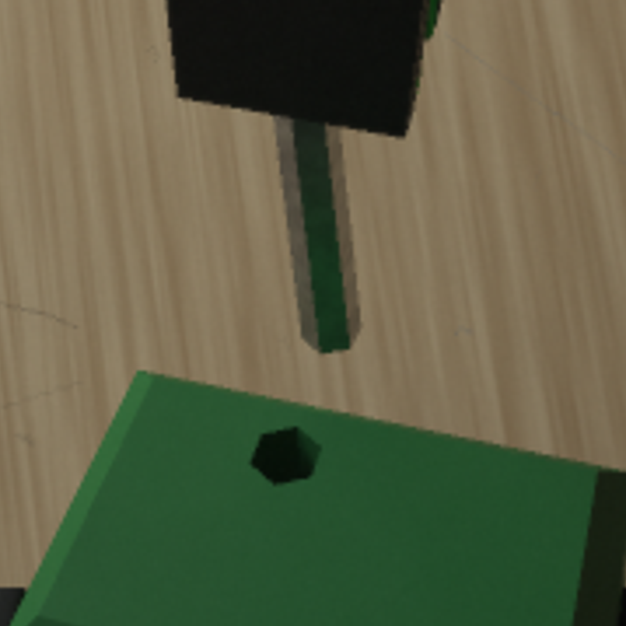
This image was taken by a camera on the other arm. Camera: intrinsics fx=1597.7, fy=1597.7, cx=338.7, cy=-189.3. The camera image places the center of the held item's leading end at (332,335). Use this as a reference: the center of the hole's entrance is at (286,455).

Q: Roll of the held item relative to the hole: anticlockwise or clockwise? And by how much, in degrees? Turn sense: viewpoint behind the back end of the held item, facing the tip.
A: clockwise, 6°

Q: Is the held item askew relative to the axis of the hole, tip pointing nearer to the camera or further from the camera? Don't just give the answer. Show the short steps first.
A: If it were straight, the held item would be seen about 44° from end-on
It's seen about 47° from end-on
Its back end leans 47 - 44 = 3° further from the camera, so its tip points nearer to the camera
Answer: nearer

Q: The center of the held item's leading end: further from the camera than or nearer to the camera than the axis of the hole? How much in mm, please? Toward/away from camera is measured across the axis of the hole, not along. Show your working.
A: Tip at (332,335), hole at (286,455)
Gap along the axis ≈ 2.2 mm
Pushed straight in, it lands at (333,360)
Its miss has a component of 91.7 px further from the camera
Scale that way ≈ 12.68 px/mm
Offset = 91.7 / 12.68 = 7.2 mm
Answer: further, 7.2 mm

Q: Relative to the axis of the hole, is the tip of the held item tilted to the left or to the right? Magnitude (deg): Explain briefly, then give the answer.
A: Tip at (332,335)
10 mm back along its center line: (317,212)
If it were straight, that would be at (327,217)
The difference has a component of 9.6 px to the left
At about 16.27 px/mm, that's 9.6 / 16.27 = 0.6 mm
Its back end leans asin(0.6 / 10) = 3° that way, so its tip points to the right
Answer: right, 3°
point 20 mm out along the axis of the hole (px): (270,203)
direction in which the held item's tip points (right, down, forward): [0.09, 0.90, 0.43]
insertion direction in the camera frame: [0.03, 0.88, 0.47]
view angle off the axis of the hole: 40°
